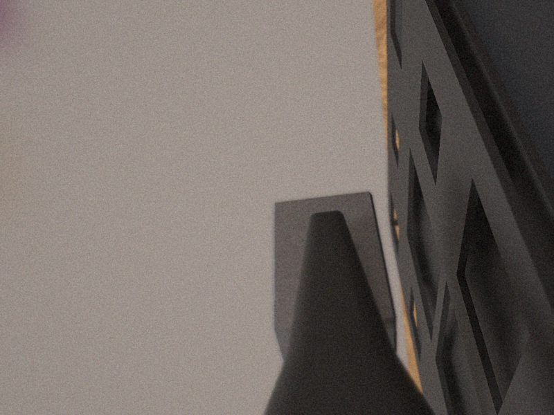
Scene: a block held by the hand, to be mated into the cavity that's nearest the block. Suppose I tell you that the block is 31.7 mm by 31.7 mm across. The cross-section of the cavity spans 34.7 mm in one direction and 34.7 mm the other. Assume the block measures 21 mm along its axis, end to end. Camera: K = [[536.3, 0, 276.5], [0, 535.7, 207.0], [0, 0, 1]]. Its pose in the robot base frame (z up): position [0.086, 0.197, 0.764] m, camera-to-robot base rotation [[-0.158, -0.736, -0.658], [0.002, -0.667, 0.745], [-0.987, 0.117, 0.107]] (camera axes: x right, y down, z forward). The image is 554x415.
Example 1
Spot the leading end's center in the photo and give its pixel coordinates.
[385, 299]
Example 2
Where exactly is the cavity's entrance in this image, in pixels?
[484, 298]
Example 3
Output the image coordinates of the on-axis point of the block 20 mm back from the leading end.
[288, 308]
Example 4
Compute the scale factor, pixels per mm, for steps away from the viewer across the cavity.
1.3
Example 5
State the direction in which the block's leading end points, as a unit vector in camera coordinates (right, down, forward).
[0.99, -0.12, -0.11]
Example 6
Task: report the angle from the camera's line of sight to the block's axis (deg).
86°
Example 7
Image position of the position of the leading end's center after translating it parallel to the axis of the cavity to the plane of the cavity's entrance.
[483, 289]
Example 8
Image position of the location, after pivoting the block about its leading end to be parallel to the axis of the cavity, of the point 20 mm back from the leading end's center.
[288, 308]
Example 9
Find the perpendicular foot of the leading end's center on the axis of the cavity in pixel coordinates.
[386, 307]
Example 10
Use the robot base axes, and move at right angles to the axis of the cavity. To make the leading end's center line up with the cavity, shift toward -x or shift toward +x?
-x
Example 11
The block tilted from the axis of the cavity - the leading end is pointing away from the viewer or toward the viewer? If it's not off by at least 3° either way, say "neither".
neither
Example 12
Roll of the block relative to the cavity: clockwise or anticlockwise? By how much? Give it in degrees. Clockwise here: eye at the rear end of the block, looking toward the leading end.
Anticlockwise, 6°
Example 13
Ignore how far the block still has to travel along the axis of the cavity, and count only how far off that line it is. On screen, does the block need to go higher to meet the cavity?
No
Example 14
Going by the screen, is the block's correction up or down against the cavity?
The correction is down on the screen.
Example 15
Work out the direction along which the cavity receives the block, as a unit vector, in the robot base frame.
[0.00, 0.00, -1.00]
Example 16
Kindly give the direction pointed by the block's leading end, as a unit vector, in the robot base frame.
[0.00, 0.00, -1.00]
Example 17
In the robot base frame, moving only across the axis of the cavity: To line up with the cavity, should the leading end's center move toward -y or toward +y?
-y
